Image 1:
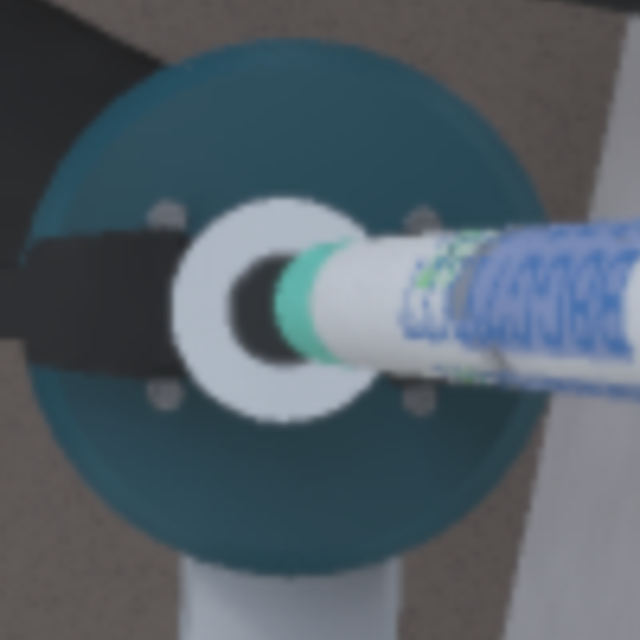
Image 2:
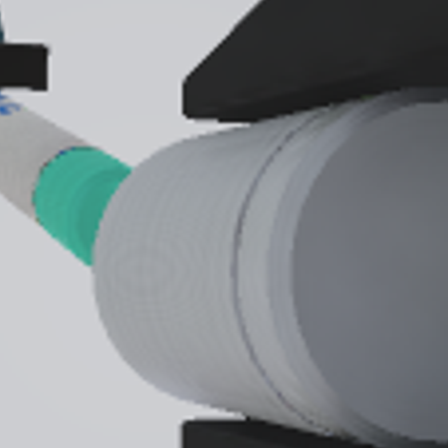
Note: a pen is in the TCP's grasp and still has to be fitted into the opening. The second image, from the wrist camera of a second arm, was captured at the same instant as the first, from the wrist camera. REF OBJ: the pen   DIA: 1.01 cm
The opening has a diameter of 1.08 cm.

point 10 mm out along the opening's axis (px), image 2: [175, 269]
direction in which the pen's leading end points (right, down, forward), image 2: [0.32, 0.24, -0.91]
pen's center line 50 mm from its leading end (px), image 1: [530, 308]
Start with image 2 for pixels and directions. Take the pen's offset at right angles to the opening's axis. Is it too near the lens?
No
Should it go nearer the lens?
Yes
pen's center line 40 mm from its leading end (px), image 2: [15, 150]
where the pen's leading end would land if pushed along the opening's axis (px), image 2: [230, 212]
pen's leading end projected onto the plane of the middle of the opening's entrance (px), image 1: [332, 304]
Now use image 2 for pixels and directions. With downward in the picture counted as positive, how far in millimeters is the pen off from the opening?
-4.3 mm
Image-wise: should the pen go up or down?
Down
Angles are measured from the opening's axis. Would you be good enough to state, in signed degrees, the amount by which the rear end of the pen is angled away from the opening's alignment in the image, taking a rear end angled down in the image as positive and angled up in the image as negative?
-14°
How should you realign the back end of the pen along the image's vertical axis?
Tilt it down
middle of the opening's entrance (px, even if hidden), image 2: [221, 270]
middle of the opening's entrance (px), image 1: [284, 310]
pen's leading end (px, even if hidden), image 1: [334, 303]
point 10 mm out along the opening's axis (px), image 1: [283, 310]
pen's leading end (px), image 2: [119, 222]
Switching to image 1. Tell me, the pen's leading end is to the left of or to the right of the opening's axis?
right
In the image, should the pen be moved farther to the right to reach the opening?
No
